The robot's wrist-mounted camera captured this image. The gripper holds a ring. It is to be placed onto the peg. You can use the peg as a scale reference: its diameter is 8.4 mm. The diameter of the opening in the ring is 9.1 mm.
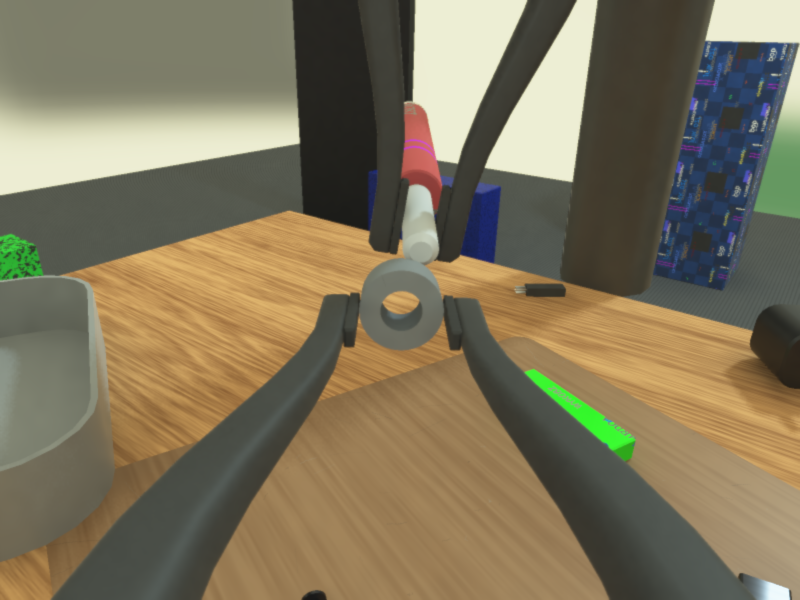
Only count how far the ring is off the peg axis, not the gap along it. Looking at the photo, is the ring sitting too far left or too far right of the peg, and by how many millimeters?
Too far left, 5.1 mm
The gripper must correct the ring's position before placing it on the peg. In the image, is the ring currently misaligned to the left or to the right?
To the left
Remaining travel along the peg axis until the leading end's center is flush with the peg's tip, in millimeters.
3.7 mm
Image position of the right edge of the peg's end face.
(432, 251)
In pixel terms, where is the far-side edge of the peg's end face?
(421, 262)
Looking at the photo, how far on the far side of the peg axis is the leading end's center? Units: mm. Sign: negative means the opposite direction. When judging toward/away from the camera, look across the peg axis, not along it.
9.1
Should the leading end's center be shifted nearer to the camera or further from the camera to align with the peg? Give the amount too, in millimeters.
9.1 mm nearer
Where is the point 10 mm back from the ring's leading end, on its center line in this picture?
(401, 310)
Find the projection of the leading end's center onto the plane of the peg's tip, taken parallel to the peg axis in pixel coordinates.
(400, 288)
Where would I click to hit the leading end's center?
(400, 295)
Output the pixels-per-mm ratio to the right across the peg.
4.4
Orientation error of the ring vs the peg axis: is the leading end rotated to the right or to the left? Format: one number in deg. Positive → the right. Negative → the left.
-1
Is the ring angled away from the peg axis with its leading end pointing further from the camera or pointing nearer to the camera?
Further
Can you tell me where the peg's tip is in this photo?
(421, 252)
